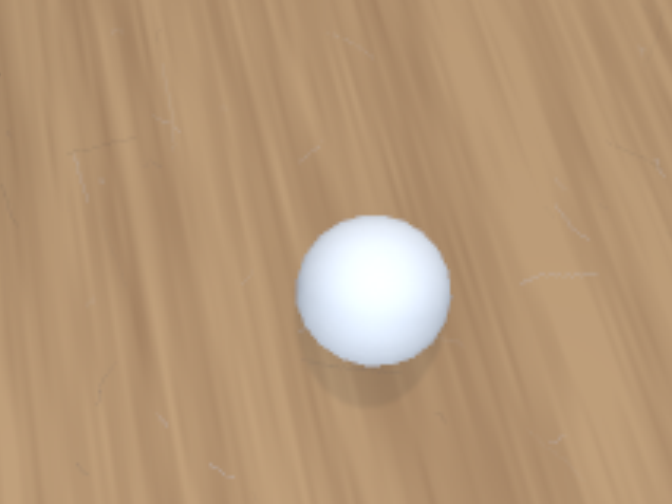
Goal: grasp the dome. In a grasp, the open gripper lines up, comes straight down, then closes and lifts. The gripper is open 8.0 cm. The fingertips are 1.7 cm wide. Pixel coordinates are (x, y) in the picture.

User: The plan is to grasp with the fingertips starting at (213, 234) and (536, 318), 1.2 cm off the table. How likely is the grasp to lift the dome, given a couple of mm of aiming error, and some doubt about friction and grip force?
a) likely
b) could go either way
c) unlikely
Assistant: b
